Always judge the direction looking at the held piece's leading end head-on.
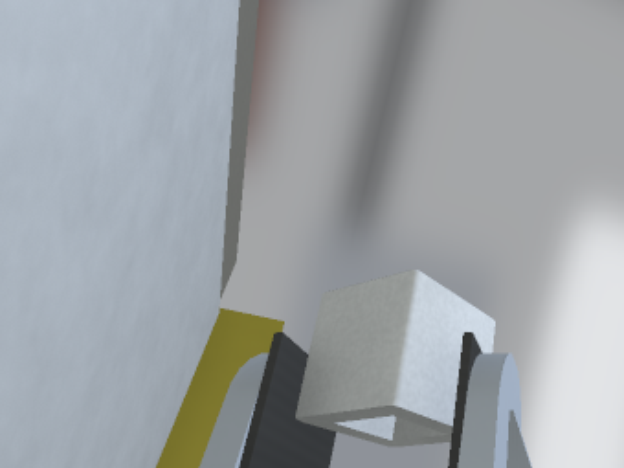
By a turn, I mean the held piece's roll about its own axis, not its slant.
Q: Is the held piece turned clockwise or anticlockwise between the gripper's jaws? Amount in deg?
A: Clockwise, 26°
